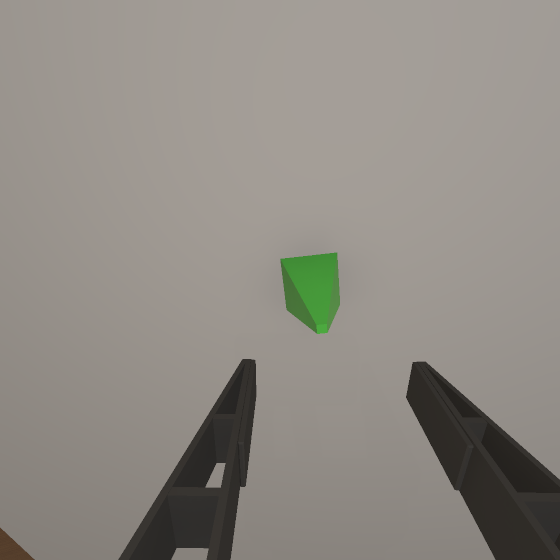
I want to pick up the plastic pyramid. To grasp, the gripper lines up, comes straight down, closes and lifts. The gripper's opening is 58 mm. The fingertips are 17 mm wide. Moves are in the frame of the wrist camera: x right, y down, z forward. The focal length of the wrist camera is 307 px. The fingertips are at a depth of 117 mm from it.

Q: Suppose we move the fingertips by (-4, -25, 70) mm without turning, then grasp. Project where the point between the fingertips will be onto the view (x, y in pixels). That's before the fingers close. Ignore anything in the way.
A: (305, 300)

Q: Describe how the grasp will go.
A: It's held firmly, and lifts cleanly.

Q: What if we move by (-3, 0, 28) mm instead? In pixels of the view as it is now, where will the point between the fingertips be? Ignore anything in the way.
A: (316, 359)

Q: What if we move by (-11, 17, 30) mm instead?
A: (298, 393)

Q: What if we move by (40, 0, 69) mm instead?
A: (378, 341)

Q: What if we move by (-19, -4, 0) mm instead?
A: (283, 368)
